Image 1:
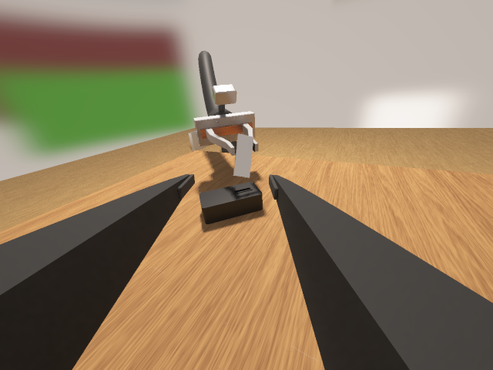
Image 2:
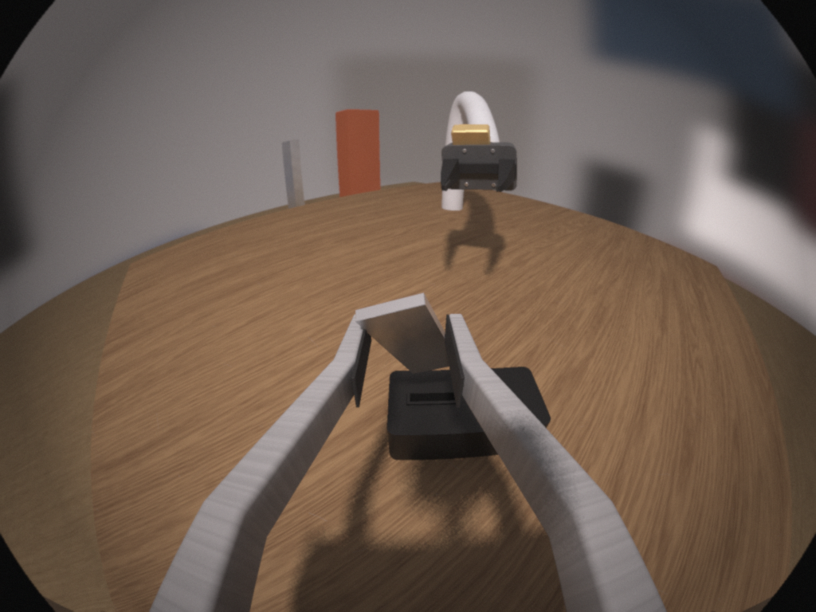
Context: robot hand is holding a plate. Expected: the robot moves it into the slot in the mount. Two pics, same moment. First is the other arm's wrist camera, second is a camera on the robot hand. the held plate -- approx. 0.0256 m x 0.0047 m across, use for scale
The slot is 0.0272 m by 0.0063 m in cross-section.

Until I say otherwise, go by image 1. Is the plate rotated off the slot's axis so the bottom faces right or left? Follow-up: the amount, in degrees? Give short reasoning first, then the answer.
Bottom at (241, 176)
50 mm back along its center line: (244, 145)
If it were straight, that would be at (237, 145)
The difference has a component of 7.0 px right
At about 0.67 px/mm, that's 7.0 / 0.67 = 10.4 mm
Its back end leans asin(10.4 / 50) = 12° that way, so its bottom points left
Answer: left, 12°
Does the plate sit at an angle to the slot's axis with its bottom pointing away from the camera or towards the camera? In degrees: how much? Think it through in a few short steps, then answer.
If it were straight, the plate would be seen about 66° from end-on
It's seen about 97° from end-on
Its back end leans 97 - 66 = 31° away from the camera, so its bottom points towards the camera
Answer: towards, 31°
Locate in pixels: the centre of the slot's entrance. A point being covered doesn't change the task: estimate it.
(242, 190)
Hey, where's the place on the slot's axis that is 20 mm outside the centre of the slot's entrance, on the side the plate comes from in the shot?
(241, 178)
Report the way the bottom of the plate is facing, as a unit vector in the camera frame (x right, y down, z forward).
[-0.10, 0.99, -0.07]
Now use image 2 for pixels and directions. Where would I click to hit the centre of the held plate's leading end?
(435, 365)
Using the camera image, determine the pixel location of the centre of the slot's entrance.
(433, 397)
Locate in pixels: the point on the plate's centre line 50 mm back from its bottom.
(404, 326)
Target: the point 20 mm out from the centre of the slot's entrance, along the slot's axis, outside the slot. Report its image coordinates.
(435, 373)
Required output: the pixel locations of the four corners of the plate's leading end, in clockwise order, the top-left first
(412, 365), (457, 356), (459, 364), (413, 373)
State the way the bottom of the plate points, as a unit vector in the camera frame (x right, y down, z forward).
[0.32, 0.47, 0.82]
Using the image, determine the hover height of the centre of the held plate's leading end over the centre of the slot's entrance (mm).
24.4 mm
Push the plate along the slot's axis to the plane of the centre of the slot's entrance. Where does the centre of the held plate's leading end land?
(432, 394)
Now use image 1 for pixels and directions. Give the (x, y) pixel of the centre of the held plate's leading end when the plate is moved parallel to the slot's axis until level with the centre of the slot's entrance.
(242, 190)
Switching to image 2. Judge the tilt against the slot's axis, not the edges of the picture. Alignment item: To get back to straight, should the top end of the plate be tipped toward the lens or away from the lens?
The top end should be tipped 30° away from the lens.
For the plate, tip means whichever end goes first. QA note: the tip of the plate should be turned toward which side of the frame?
Left
